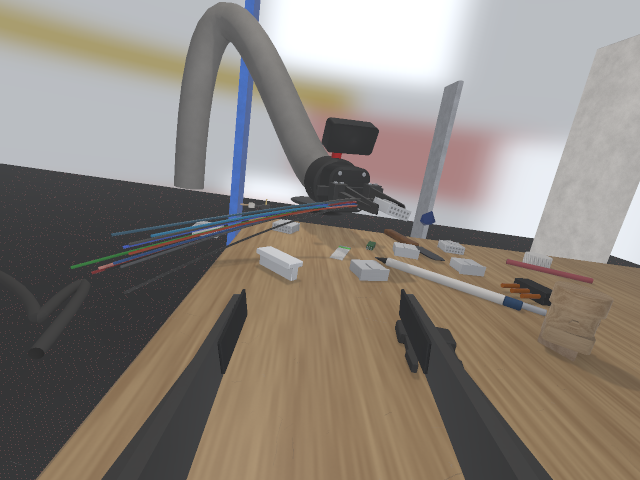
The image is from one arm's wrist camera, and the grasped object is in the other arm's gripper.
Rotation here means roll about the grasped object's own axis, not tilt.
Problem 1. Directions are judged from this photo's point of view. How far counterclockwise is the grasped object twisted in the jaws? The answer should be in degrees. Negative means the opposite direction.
-17
